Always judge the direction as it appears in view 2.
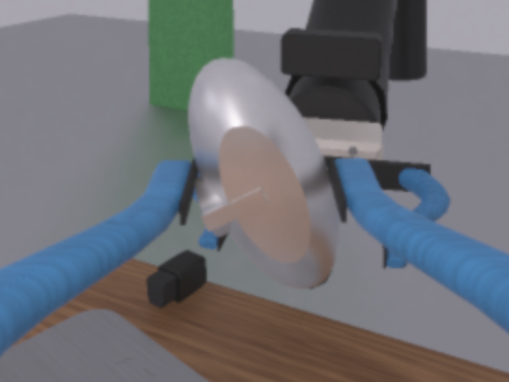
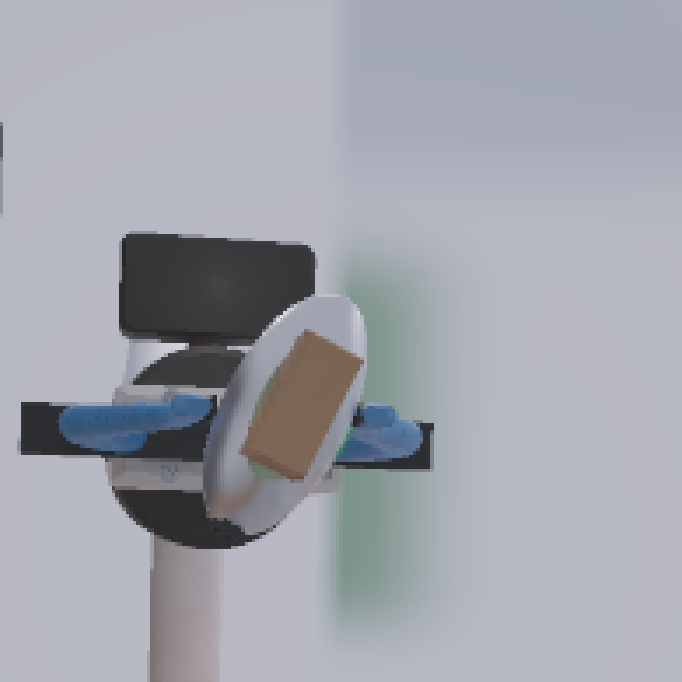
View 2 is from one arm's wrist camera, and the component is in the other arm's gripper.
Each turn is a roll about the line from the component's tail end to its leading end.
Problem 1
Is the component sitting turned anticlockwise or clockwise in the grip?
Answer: clockwise
